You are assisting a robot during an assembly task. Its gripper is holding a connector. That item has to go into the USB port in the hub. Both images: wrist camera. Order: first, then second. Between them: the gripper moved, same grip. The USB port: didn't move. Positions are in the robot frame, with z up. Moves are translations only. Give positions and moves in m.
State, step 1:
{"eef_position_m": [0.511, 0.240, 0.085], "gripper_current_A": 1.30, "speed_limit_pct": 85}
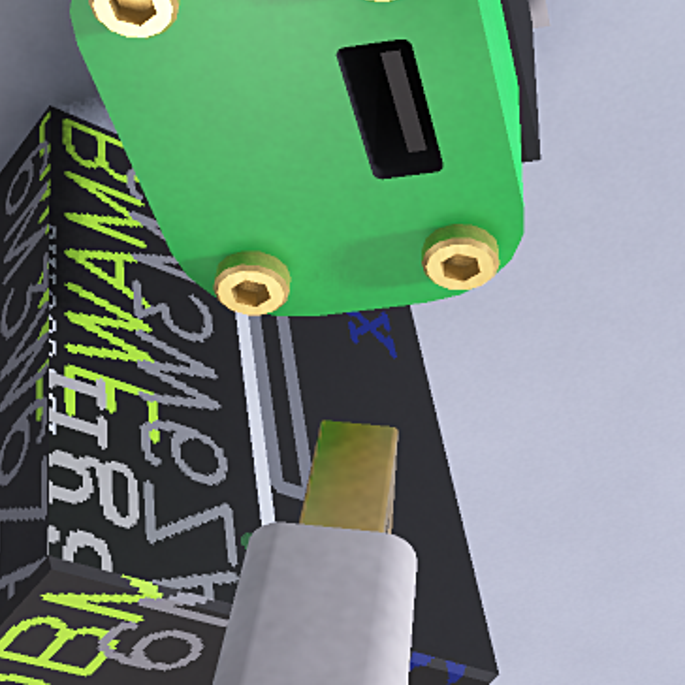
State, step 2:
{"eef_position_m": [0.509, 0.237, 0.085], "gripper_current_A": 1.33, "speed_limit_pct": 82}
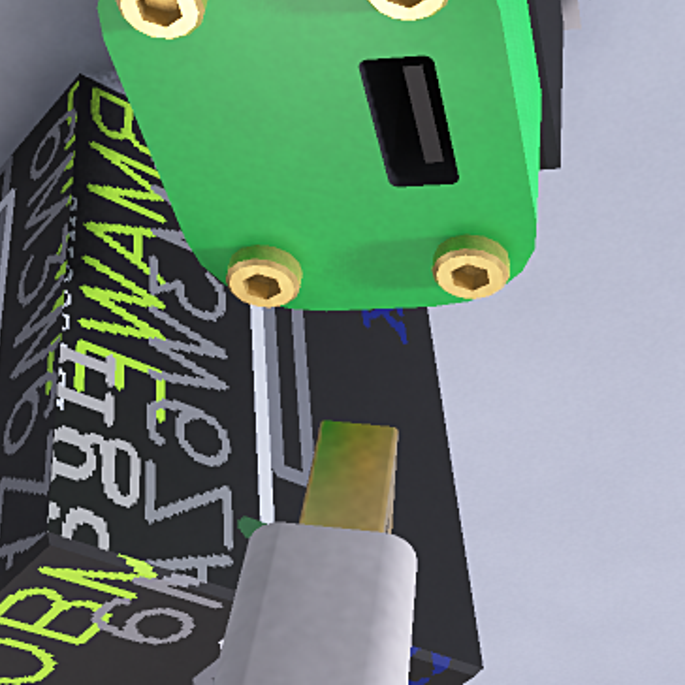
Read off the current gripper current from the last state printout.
1.33 A
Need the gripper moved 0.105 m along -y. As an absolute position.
[0.509, 0.132, 0.085]
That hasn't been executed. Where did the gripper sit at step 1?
[0.511, 0.240, 0.085]
